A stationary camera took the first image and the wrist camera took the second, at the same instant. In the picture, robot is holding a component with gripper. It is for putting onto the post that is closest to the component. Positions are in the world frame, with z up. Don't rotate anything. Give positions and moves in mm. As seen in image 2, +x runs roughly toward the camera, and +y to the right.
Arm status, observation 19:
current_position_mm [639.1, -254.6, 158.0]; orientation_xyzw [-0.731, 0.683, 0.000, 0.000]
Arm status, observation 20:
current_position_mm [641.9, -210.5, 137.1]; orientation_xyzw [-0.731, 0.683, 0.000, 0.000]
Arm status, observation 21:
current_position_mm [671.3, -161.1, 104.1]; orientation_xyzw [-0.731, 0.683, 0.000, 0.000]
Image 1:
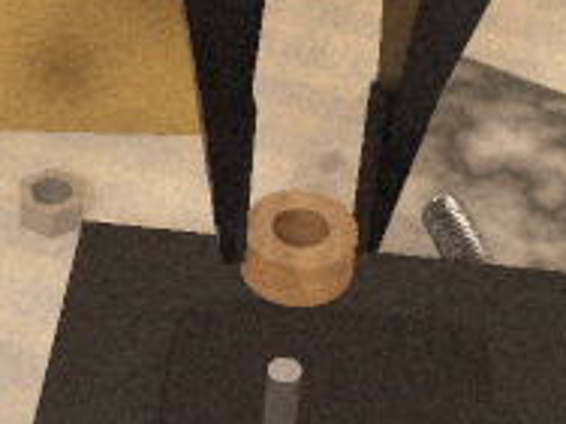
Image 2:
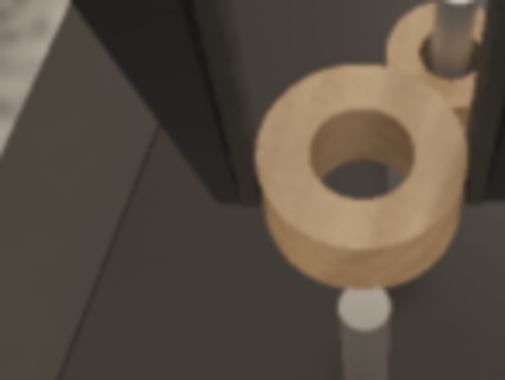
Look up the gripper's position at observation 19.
[639.1, -254.6, 158.0]
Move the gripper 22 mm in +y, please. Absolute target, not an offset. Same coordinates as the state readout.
[671.3, -139.1, 104.1]
